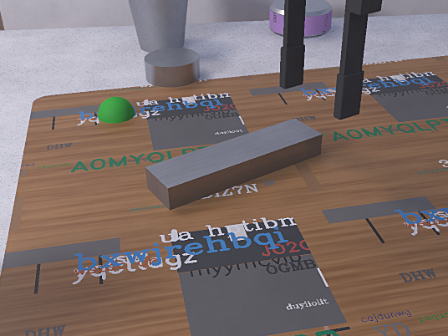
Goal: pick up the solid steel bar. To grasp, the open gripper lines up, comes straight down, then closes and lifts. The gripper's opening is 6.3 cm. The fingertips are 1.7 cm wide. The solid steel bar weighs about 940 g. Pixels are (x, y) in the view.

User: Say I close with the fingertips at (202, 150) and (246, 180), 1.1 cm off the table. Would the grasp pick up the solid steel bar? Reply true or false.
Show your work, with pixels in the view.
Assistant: Way in: clear.
The fingers overlap it by 0.9 cm from their tips.
Width at the pads: 3.9 cm
Once gripped, the pads press on it head-on.
Weight: about 940 g
Center of mass: (237, 160), 1.4 cm horizontally from the middle of where it's gripped
The pads can hold that.
Answer: true
